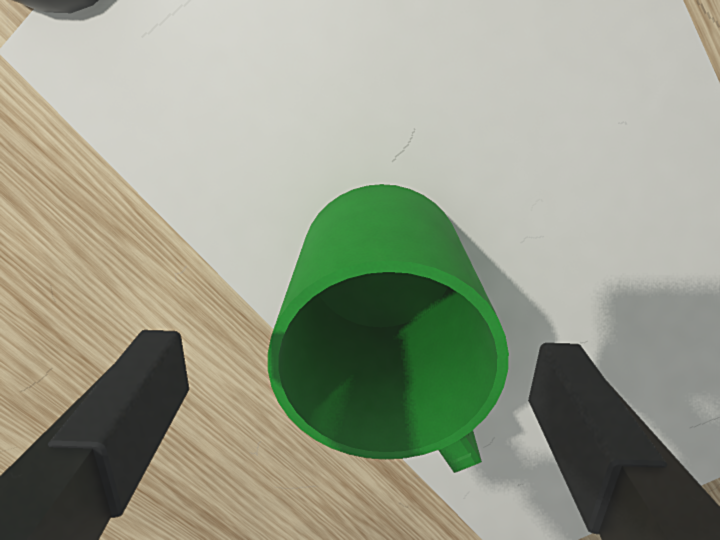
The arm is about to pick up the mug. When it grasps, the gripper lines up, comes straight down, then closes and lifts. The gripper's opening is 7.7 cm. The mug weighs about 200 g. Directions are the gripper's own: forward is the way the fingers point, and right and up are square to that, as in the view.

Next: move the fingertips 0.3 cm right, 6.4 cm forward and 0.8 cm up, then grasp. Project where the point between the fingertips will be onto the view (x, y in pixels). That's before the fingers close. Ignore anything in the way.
(371, 232)

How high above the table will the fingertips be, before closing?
5.8 cm

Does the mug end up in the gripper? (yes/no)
no

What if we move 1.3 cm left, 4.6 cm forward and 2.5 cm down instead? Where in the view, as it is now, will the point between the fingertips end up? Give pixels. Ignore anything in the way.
(320, 344)

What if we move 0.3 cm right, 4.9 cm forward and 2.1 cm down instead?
(370, 330)

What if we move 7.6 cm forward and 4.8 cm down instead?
(359, 350)

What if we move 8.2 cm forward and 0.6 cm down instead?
(362, 251)

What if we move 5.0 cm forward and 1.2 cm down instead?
(361, 304)

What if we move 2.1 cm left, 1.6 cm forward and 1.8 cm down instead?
(281, 383)

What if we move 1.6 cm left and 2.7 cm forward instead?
(303, 305)

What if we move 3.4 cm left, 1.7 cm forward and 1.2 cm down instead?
(230, 363)
